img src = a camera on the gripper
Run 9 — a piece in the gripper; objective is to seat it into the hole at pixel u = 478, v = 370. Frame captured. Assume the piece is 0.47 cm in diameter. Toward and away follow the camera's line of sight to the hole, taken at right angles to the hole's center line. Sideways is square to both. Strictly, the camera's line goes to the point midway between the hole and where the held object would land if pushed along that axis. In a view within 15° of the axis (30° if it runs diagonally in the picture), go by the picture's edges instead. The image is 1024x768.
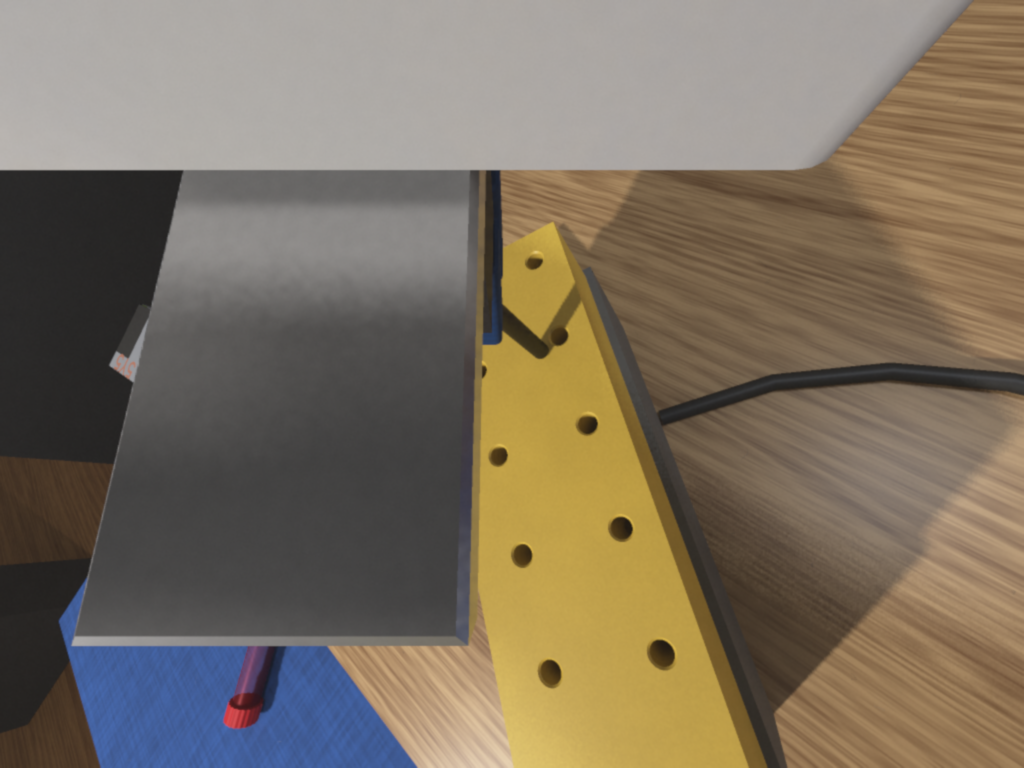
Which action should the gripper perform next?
Move the piece 15 mm toward the bottom of the picture and 14 mm to the far side. Then guide it straight in.
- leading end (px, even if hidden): (541, 351)
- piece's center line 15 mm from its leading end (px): (519, 332)
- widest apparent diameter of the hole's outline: 18 px
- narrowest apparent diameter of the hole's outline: 15 px
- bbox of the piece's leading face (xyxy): [535, 345, 547, 358]
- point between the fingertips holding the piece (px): (460, 292)
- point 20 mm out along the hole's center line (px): (440, 349)
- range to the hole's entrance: 13.0 cm
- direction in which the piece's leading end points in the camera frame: [0.41, 0.25, 0.88]
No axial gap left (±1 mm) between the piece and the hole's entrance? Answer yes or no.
yes
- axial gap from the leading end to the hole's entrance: 0 mm
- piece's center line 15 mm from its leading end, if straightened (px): (519, 332)
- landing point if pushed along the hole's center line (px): (541, 351)
